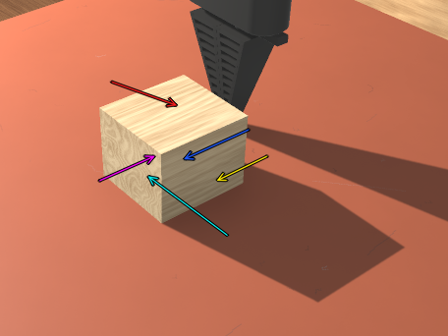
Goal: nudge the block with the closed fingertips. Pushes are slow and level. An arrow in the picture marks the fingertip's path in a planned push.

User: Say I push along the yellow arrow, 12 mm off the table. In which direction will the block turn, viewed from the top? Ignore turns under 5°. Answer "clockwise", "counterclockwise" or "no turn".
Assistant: clockwise
